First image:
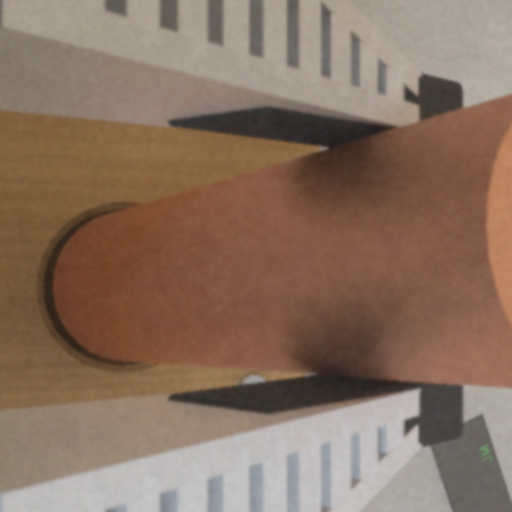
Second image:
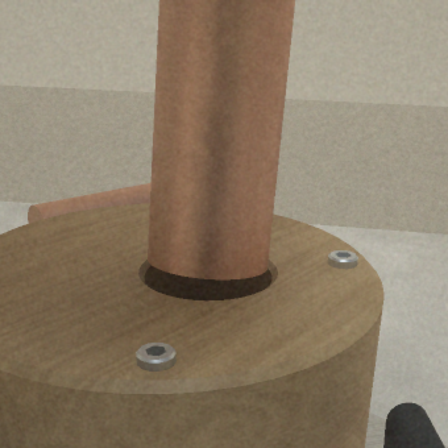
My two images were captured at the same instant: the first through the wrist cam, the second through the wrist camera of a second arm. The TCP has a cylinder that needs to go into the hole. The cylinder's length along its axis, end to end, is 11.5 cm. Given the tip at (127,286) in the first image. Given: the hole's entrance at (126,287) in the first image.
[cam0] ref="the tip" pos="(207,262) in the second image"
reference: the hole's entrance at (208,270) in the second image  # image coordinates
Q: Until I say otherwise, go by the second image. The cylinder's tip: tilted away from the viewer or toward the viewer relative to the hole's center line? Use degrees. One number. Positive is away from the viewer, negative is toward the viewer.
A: -7

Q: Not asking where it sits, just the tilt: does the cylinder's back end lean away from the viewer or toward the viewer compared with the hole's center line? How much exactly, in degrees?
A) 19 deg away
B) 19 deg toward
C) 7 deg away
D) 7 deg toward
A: C
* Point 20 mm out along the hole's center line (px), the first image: (151,286)
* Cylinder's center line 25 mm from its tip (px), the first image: (182,280)
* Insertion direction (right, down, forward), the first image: [-0.44, 0.03, 0.90]
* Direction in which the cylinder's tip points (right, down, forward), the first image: [-0.56, 0.06, 0.83]
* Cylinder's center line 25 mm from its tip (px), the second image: (216,146)
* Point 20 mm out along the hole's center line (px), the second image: (208,182)
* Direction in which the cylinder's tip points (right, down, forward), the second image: [-0.08, 0.94, 0.33]
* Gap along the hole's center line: 2.0 mm
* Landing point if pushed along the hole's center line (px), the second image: (207,270)
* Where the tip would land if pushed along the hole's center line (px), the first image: (125,286)
